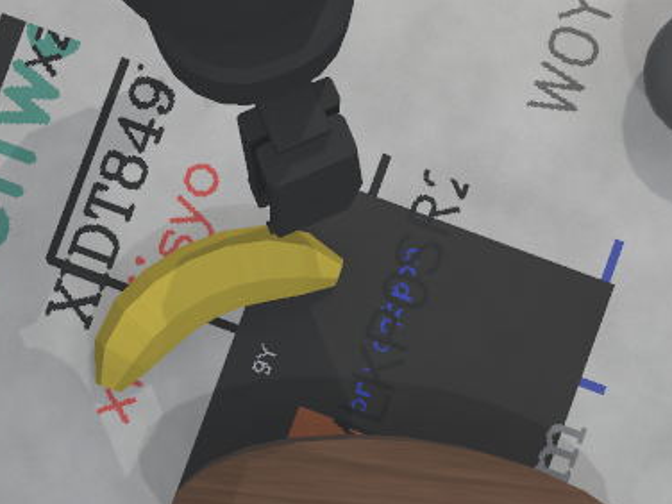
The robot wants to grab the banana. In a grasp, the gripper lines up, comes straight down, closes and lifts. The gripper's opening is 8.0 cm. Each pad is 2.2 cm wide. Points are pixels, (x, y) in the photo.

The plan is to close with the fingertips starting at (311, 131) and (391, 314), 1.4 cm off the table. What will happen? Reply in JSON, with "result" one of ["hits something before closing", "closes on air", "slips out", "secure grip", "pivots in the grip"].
{"result": "closes on air"}
